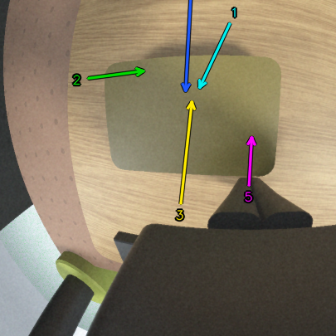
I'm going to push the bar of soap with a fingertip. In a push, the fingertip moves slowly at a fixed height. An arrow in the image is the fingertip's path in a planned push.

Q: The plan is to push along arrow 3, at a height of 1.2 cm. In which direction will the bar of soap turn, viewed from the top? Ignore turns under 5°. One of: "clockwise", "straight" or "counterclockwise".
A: straight
